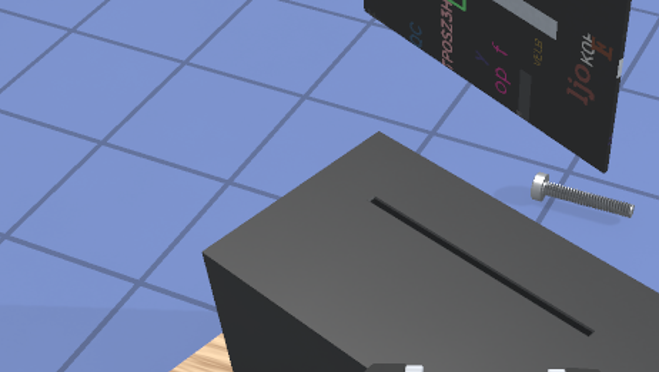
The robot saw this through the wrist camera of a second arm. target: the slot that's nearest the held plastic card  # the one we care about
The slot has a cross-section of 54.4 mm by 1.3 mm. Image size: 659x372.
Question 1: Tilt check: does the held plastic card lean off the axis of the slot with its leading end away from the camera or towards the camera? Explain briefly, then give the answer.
Leading end at (479, 87)
10 mm back along its center line: (479, 37)
If it were straight, that would be at (478, 34)
The difference has a component of 2.9 px towards the camera
At about 3.76 px/mm, that's 2.9 / 3.76 = 0.8 mm
Its back end leans asin(0.8 / 10) = 5° that way, so its leading end points away from the camera
Final answer: away
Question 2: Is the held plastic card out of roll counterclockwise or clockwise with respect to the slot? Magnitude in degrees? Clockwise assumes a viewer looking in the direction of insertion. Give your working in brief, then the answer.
Across its leading end, its midline runs from (371, 14) to (598, 168)
Matched to the slot, that would run from (364, 19) to (605, 163)
So it's rolled about 4° clockwise
Final answer: 4° clockwise
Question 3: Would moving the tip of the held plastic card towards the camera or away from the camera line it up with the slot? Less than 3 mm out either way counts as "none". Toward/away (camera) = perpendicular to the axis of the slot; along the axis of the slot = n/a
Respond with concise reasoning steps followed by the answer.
Leading end at (479, 87), slot at (475, 262)
Gap along the axis ≈ 40.5 mm
Pushed straight in, it lands at (480, 265)
Its miss has a component of 3.2 px towards the camera
Scale that way ≈ 3.78 px/mm
Offset = 3.2 / 3.78 = 0.8 mm
Final answer: none
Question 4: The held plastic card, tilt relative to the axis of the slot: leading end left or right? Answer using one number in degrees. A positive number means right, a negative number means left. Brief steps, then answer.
Leading end at (479, 87)
10 mm back along its center line: (479, 37)
If it were straight, that would be at (478, 34)
The difference has a component of 1.1 px right
At about 6.5 px/mm, that's 1.1 / 6.5 = 0.2 mm
Its back end leans asin(0.2 / 10) = 1° that way, so its leading end points left
Final answer: -1
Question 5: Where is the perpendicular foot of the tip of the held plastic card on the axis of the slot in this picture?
(473, 84)
